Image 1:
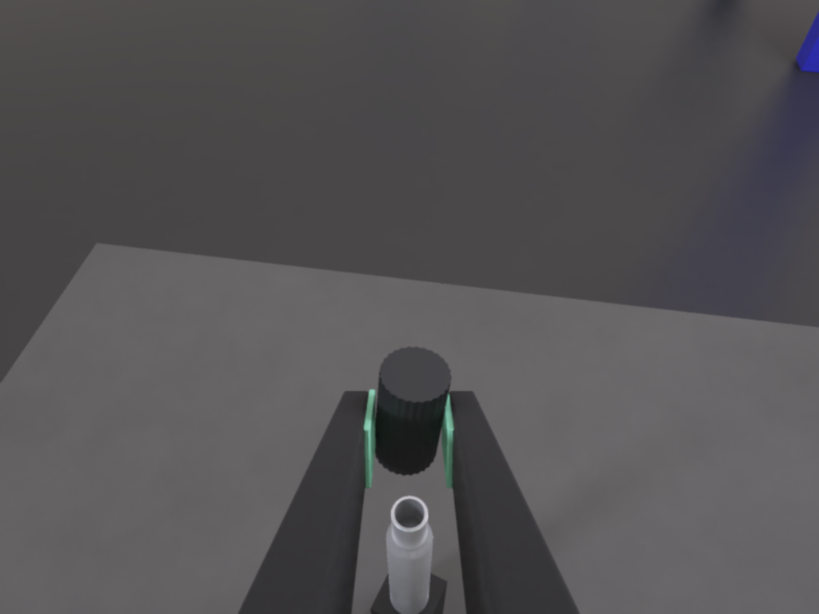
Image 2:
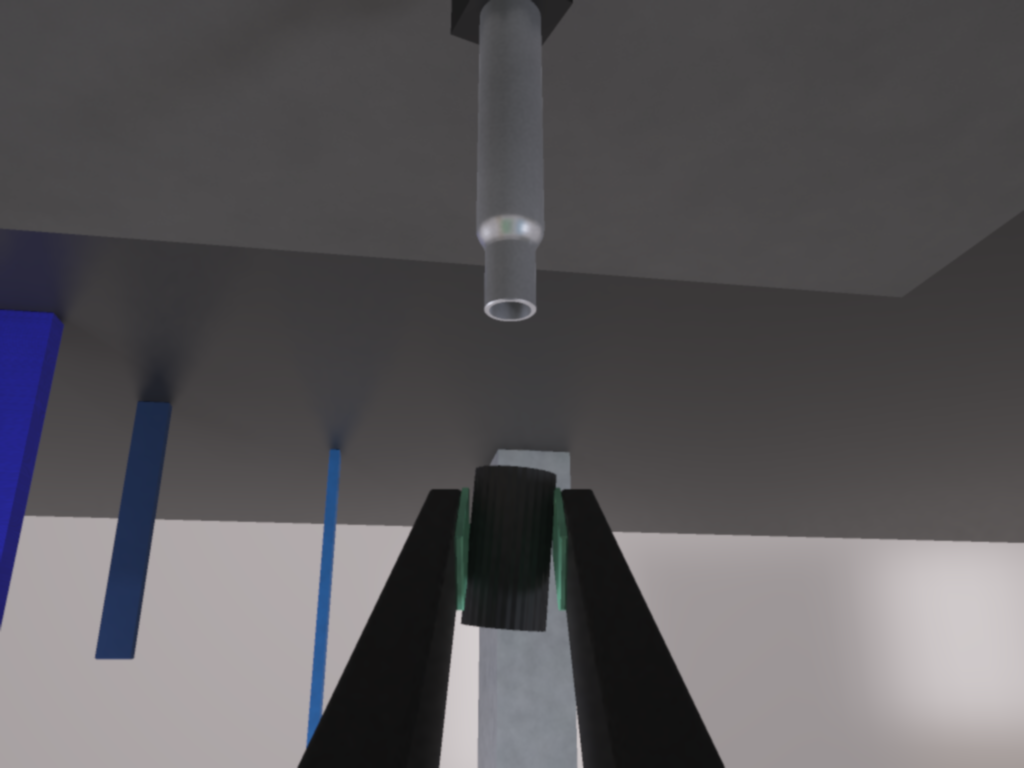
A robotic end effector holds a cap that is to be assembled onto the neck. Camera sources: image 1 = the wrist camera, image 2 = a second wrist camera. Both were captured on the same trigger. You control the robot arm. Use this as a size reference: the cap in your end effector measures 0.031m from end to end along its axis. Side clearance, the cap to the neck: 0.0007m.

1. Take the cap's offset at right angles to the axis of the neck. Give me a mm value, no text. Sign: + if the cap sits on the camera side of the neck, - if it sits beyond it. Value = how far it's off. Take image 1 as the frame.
-3.3
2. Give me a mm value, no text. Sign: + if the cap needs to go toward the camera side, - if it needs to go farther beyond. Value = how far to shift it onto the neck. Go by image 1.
3.3
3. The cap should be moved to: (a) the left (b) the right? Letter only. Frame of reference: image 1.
b
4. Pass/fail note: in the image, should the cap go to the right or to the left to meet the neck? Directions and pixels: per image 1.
To the right
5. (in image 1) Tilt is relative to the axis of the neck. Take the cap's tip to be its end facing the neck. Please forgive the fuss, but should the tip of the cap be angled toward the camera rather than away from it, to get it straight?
No
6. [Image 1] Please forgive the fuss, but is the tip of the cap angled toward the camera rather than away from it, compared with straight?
Yes
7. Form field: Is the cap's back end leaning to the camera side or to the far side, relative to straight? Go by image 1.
The back end leans 5.2° to the far side.
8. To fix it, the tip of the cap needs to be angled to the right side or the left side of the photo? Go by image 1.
It needs to be angled to the right side.
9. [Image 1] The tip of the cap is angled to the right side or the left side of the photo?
It is angled to the left side.
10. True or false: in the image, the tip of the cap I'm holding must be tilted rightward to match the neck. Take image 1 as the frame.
True
